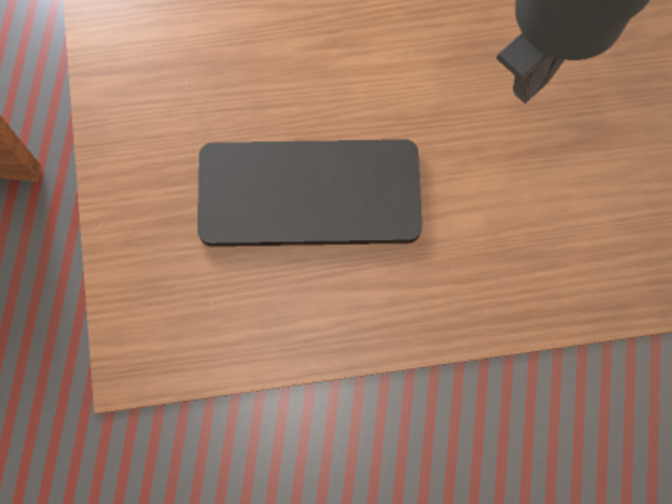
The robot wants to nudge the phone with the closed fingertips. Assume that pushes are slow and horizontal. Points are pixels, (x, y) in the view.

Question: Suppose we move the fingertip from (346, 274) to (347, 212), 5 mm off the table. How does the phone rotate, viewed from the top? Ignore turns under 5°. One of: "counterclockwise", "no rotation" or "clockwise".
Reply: counterclockwise
